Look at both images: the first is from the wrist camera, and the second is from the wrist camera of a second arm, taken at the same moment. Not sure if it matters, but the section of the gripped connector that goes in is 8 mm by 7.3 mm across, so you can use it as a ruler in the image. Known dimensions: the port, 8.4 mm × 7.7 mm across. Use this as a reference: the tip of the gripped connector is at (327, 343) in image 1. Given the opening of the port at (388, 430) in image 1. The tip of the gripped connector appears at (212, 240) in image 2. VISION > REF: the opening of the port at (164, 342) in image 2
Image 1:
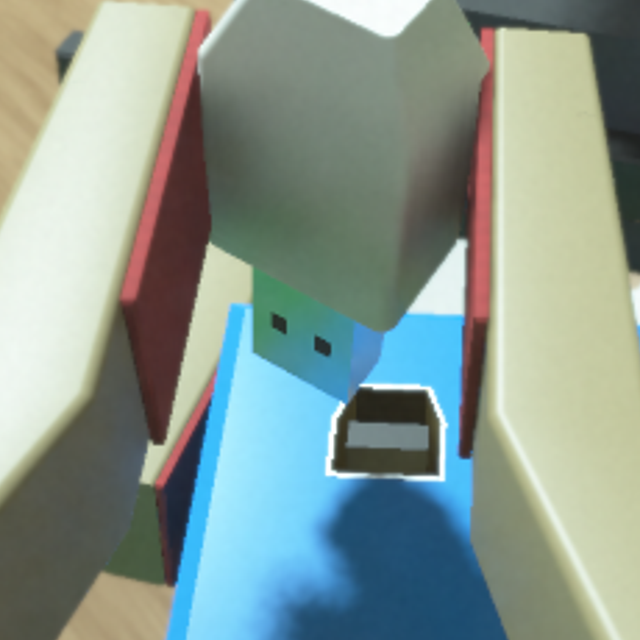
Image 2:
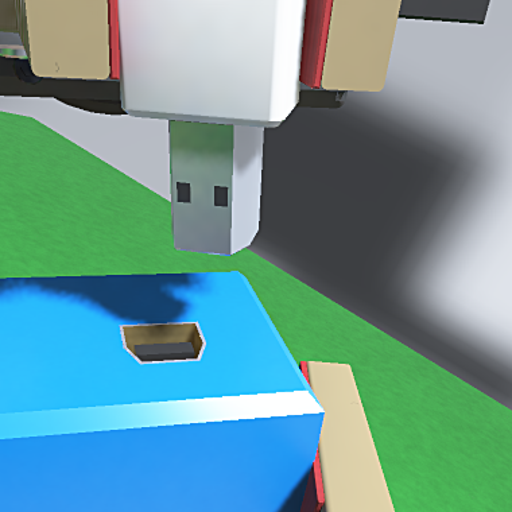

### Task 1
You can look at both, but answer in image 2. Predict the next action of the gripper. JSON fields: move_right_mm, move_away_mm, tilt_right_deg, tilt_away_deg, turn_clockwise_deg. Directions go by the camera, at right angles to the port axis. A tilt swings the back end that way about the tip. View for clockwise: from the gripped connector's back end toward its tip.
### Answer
{"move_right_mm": -4.6, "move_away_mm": -0.9, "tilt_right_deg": 3, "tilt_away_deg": 0, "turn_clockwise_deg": -27}
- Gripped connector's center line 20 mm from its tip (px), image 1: (339, 161)
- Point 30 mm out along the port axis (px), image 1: (397, 181)
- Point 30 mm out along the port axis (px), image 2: (170, 25)
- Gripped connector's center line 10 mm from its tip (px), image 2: (213, 134)
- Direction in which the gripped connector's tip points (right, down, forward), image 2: [-0.02, 0.80, 0.59]
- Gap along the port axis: 11.6 mm
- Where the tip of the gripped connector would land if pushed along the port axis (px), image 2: (205, 340)
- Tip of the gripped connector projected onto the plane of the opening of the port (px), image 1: (329, 427)
